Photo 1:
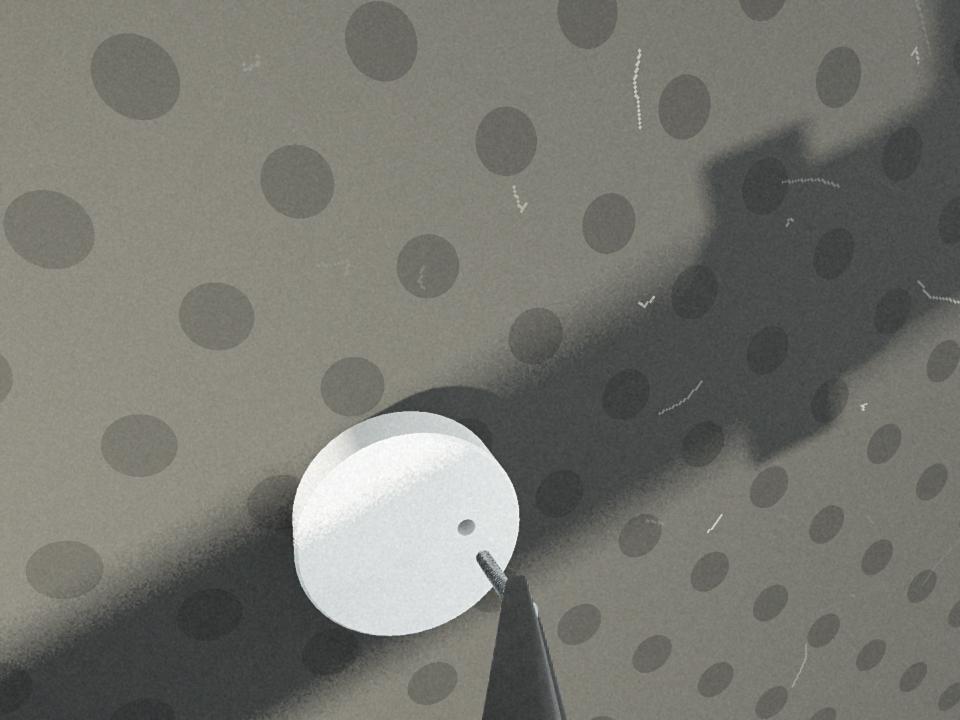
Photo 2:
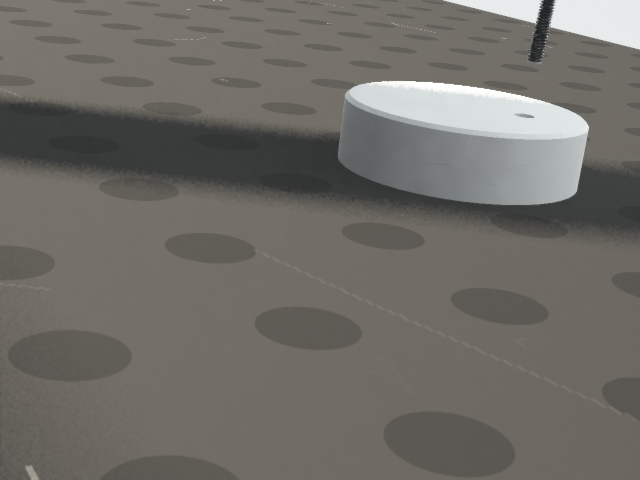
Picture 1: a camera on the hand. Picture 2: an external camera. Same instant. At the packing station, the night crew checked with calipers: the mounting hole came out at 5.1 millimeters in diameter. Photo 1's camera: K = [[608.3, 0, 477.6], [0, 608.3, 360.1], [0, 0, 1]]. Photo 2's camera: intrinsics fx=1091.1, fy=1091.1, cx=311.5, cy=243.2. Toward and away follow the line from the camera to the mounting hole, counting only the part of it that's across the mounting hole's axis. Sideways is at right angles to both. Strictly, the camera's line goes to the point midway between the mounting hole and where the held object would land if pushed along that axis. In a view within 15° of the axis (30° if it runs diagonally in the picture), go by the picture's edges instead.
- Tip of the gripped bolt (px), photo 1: [482, 556]
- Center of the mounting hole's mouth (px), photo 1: [466, 527]
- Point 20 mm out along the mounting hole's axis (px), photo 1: [490, 571]
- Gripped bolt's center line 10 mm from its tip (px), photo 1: [497, 578]
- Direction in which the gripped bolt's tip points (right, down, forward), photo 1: [-0.35, -0.24, 0.90]
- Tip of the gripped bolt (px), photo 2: [534, 62]
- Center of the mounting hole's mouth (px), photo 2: [524, 115]
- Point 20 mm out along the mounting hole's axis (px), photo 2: [538, 33]
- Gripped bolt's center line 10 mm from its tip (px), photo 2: [543, 20]
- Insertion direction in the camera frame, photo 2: [-0.11, 0.94, 0.31]
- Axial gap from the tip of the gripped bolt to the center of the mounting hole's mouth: 13 mm
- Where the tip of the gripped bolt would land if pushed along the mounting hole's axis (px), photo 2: [524, 116]
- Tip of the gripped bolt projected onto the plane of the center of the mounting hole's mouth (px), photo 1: [467, 528]
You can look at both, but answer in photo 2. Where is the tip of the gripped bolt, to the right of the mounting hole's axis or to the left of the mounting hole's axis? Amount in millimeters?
0 mm
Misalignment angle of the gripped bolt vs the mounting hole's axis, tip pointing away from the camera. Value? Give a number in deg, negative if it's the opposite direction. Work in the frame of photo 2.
-1
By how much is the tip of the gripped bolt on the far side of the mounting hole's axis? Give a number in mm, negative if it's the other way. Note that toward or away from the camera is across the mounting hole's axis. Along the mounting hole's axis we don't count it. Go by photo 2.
0
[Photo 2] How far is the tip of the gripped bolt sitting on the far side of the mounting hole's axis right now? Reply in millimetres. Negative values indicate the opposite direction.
0
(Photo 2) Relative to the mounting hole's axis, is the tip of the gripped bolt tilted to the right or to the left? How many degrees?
Left, 3°
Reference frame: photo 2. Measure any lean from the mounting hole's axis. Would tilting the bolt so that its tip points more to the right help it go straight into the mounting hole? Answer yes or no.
yes
